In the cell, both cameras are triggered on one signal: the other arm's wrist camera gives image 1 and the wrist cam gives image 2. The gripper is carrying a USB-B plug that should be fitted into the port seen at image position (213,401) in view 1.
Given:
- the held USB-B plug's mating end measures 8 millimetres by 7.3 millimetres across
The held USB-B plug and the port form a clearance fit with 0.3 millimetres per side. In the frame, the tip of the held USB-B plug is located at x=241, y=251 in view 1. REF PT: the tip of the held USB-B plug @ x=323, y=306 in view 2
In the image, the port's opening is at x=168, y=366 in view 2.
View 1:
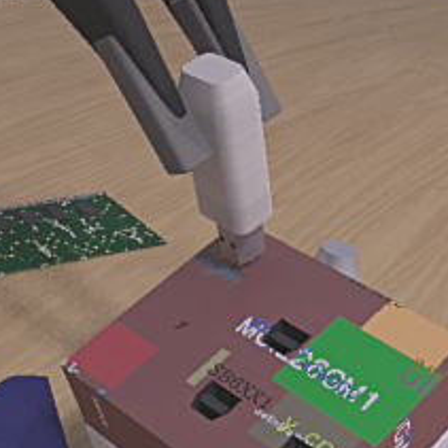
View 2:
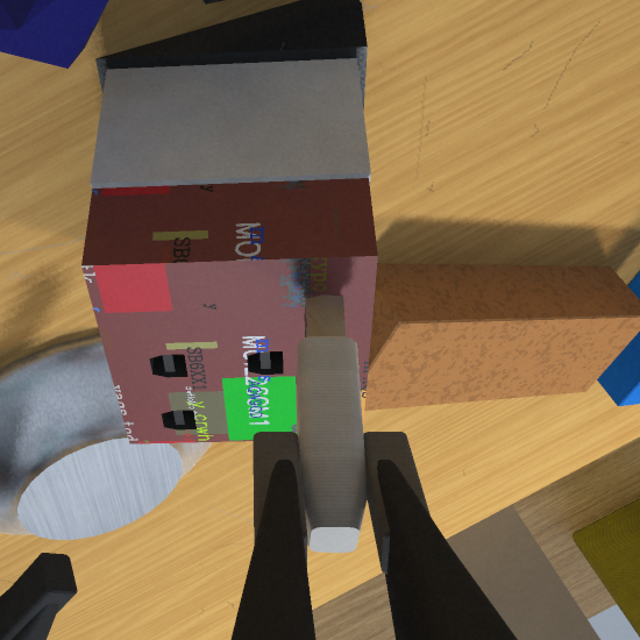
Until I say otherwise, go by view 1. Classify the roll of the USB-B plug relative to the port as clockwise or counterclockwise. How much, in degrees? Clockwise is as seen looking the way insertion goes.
clockwise, 3°
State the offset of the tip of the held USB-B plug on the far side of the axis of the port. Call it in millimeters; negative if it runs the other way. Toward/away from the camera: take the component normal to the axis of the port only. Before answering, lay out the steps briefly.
View 1: tip at x=241, y=251, port at x=213, y=401
View 2: tip at x=323, y=306, port at x=168, y=366
Let g be the gap along the axis, d the offset away from view 1's camera, and s the offset to the right in view 1
s ≈ 12.0 mm
In view 1 it looks 31.6 mm out along the axis: 0.63 g + 0.77 d - 0.04 s = 31.6
In view 2 it looks -13.6 mm out along the axis: 0.81 g - 0.5 d + 0.29 s = -13.6
Solving: g = 3.1 mm, d = 39.1 mm
Answer: 39.1
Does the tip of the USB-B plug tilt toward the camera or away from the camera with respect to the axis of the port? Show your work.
Tip at x=241, y=251
30 mm back along its center line: x=225, y=147
If it were straight, that would be at x=222, y=144
The difference has a component of 3.5 px toward the camera
At about 2.76 px/mm, that's 3.5 / 2.76 = 1.3 mm
Its tail end leans asin(1.3 / 30) = 2° that way, so its tip points away from the camera
Answer: away
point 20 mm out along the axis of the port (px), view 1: x=197, y=333
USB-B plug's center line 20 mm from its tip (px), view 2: x=327, y=392
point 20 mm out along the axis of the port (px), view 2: x=163, y=444
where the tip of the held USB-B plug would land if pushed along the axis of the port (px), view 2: x=322, y=294
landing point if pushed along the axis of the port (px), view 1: x=243, y=261
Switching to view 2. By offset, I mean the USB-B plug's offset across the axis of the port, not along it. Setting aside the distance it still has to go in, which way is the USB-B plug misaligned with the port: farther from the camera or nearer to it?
Nearer
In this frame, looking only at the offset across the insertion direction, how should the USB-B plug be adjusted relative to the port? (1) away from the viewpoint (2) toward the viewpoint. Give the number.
1
